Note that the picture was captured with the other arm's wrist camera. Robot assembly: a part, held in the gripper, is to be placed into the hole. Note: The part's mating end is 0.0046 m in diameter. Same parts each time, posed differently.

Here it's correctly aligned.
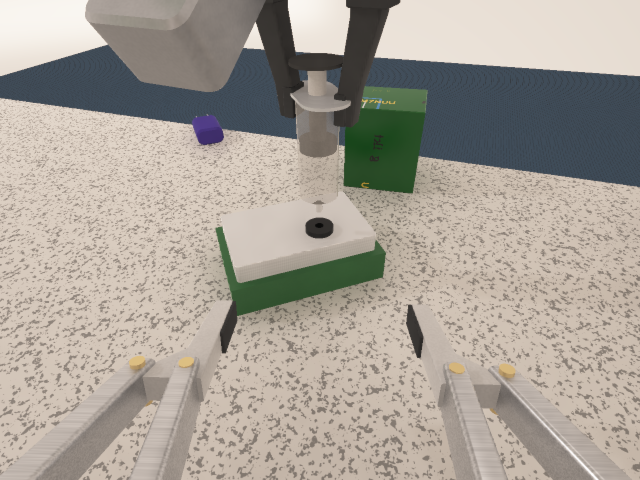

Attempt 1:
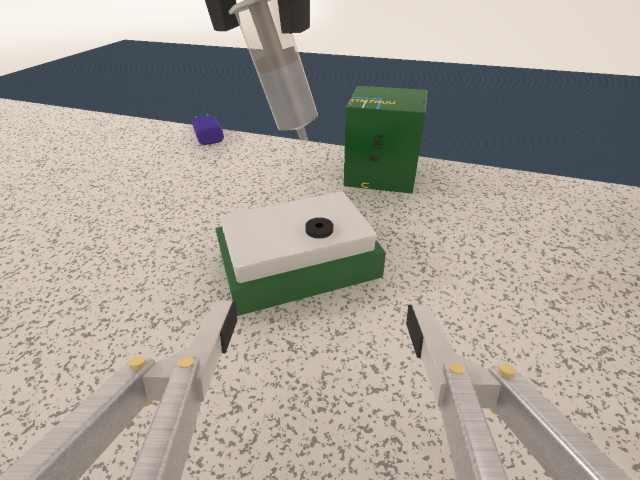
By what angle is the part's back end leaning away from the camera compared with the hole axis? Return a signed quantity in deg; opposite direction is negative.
7.9
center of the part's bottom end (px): (305, 142)
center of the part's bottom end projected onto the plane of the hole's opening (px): (308, 222)
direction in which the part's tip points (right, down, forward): [0.31, 0.82, 0.49]

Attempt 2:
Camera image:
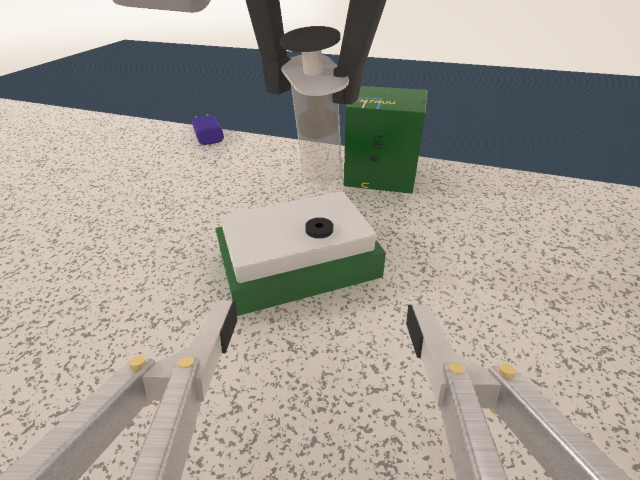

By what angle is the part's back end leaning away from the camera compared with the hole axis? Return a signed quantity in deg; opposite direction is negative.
-7.8
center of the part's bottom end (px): (323, 188)
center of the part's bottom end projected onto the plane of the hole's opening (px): (324, 219)
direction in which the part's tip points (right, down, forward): [0.09, 0.69, 0.72]

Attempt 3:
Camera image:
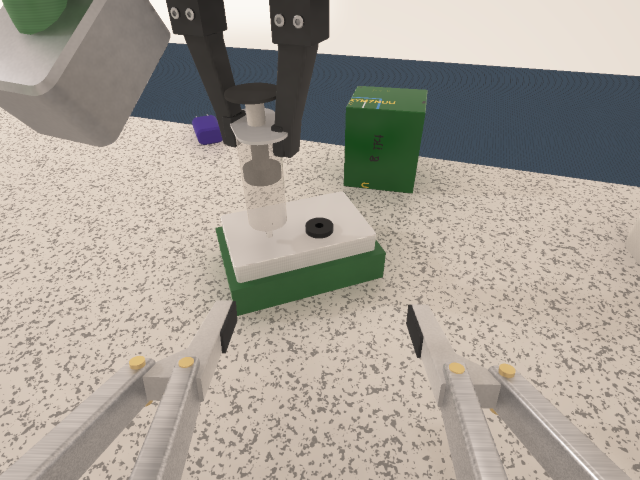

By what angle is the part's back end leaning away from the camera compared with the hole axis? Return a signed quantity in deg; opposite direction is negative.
0.0
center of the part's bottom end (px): (269, 235)
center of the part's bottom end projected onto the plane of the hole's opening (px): (269, 236)
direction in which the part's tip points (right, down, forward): [0.02, 0.78, 0.62]
